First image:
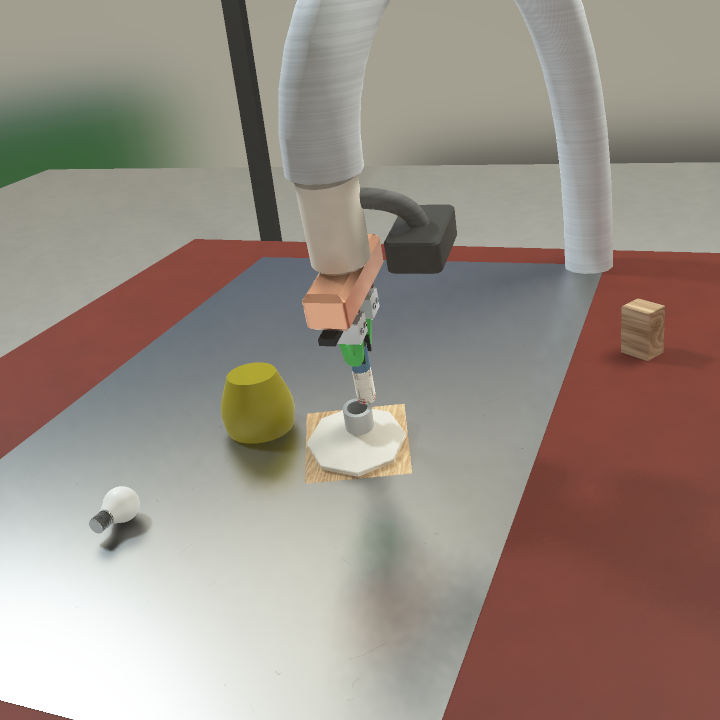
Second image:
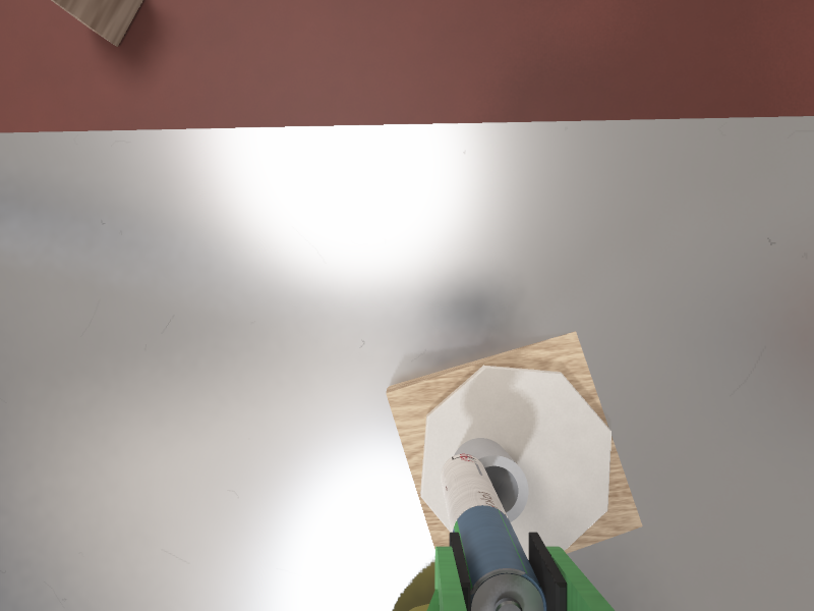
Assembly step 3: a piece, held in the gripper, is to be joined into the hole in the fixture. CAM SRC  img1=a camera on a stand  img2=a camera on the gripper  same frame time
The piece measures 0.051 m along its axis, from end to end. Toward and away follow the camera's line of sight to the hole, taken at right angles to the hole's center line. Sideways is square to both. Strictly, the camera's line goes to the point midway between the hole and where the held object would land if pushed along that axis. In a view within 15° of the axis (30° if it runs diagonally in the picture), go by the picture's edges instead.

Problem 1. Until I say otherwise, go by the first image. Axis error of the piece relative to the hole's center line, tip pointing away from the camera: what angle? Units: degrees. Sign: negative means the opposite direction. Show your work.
If it were straight, the piece would be seen about 50° from end-on
It's seen about 53° from end-on
Its back end leans 53 - 50 = 3° farther from the camera, so its tip points closer to the camera
Final answer: -3

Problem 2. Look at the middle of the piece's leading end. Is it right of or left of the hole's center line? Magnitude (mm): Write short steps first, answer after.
Tip at x=367, y=398, hole at x=357, y=407
Gap along the axis ≈ 0.8 mm
Pushed straight in, it lands at x=367, y=399
Its miss has a component of 11.0 px right
Scale that way ≈ 1.32 px/mm
Offset = 11.0 / 1.32 = 8.3 mm
Final answer: right, 8.3 mm

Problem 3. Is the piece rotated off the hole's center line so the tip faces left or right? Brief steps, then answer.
Tip at x=367, y=398
20 mm back along its center line: x=363, y=378
If it were straight, that would be at x=364, y=378
The difference has a component of 1.2 px left
At about 1.33 px/mm, that's 1.2 / 1.33 = 0.9 mm
Its back end leans asin(0.9 / 20) = 3° that way, so its tip points right
Final answer: right

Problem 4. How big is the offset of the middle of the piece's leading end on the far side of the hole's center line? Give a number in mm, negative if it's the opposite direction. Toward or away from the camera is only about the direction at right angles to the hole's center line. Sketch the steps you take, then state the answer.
The first image: tip at x=367, y=398, hole at x=357, y=407
The second image: tip at x=463, y=475, hole at x=494, y=490
Let g be the gap along the axis, d the offset away from the first image's camera, and s the offset to the right in the first image
s ≈ 8.3 mm
In the first image it looks 5.4 mm out along the axis: 0.76 g + 0.65 d - 0.01 s = 5.4
In the second image it looks -6.0 mm across the axis (right is positive): -0.98 d + 0.17 s = -6.0
Solving: g = 0.7 mm, d = 7.6 mm
Final answer: 7.6
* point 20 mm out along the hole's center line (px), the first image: x=354, y=387
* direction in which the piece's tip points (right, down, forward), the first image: [0.15, 0.81, 0.57]
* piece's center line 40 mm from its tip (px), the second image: x=493, y=568
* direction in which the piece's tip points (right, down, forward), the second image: [0.00, 0.00, 1.00]
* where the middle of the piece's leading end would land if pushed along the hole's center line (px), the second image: x=462, y=474
